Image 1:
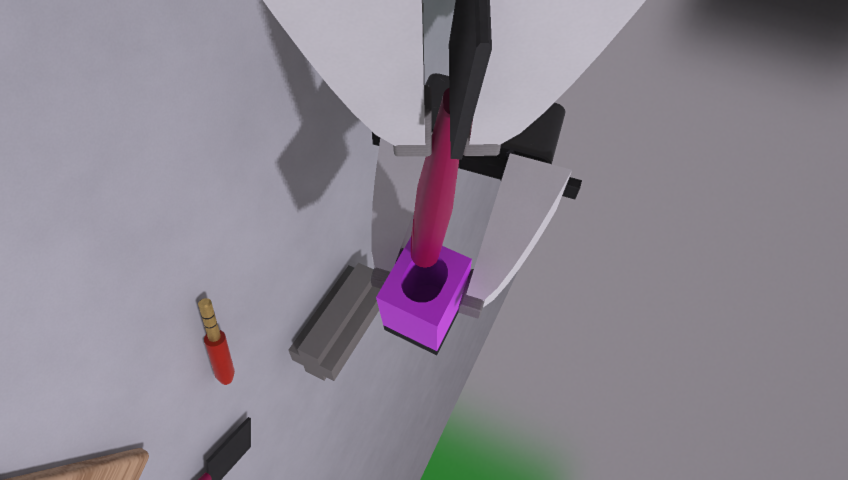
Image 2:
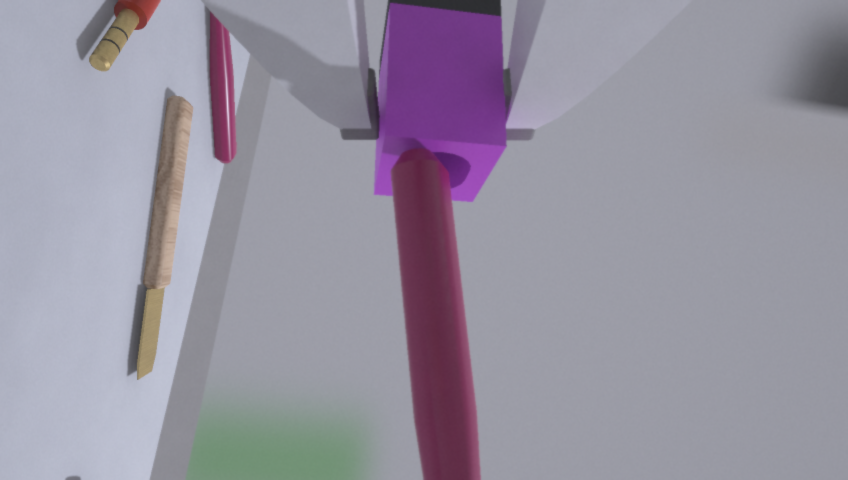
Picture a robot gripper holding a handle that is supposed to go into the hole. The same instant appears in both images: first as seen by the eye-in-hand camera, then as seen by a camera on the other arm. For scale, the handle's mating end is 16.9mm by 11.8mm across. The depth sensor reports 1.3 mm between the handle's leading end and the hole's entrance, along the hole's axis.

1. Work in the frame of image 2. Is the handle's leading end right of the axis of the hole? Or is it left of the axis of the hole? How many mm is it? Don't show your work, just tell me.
left, 3.8 mm

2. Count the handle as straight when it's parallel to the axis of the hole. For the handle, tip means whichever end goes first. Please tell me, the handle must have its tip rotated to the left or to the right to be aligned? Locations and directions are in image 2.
To the right.

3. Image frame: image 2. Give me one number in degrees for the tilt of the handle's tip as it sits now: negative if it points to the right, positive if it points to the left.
+6.6°

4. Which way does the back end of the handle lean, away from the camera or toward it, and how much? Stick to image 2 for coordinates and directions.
Away from the camera, 6.3 degrees.

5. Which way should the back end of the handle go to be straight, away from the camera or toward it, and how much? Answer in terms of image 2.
Toward the camera, 6.3 degrees.

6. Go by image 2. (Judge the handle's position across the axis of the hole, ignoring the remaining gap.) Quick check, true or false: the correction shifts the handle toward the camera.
False

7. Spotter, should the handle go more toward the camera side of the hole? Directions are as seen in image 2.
No

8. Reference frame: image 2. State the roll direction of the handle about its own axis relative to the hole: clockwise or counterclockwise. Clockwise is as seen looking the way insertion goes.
counterclockwise

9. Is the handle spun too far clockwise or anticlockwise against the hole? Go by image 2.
anticlockwise

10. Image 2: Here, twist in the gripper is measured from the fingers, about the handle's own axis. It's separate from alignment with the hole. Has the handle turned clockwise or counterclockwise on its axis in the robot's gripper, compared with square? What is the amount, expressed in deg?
clockwise, 0.3°

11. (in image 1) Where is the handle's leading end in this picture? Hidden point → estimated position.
(424, 250)

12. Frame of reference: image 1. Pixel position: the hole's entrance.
(424, 277)

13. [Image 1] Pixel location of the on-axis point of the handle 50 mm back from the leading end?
(433, 206)

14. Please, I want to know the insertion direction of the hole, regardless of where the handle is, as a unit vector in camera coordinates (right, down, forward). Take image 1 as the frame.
[0.02, 0.44, 0.90]

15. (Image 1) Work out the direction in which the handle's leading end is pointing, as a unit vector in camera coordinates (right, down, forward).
[-0.06, 0.31, 0.95]

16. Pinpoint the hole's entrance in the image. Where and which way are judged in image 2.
(434, 172)

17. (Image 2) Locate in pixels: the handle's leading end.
(418, 156)

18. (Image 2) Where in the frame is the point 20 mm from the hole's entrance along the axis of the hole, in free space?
(433, 248)

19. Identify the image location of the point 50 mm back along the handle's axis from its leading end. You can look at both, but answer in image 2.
(442, 378)

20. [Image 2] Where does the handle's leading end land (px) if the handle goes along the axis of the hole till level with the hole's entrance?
(418, 151)

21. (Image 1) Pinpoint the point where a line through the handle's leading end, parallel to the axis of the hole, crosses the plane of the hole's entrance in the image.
(424, 251)
